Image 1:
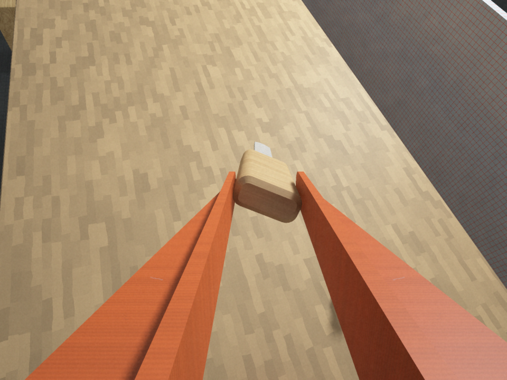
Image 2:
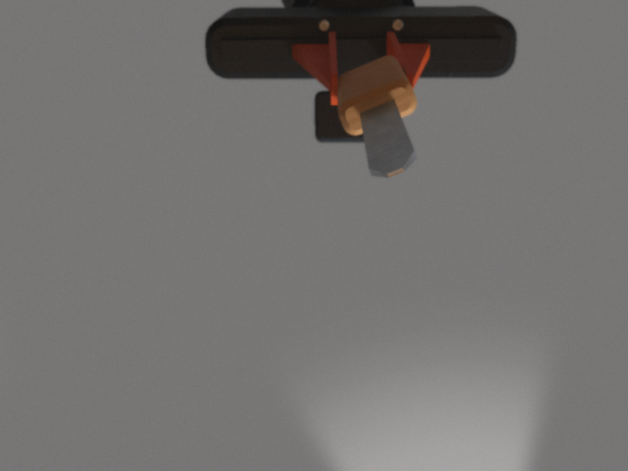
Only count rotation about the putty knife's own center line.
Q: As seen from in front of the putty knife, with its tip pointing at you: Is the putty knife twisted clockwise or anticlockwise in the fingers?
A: Anticlockwise

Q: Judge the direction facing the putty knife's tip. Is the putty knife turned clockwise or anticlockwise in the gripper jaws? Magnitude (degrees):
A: Anticlockwise, 22.4°

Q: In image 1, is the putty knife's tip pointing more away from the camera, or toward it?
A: Away

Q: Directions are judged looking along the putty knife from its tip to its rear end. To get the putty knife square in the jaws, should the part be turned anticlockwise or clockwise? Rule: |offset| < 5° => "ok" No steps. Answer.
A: Clockwise

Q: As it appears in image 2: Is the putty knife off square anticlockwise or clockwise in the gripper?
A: Anticlockwise

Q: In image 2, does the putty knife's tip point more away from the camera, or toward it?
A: Toward
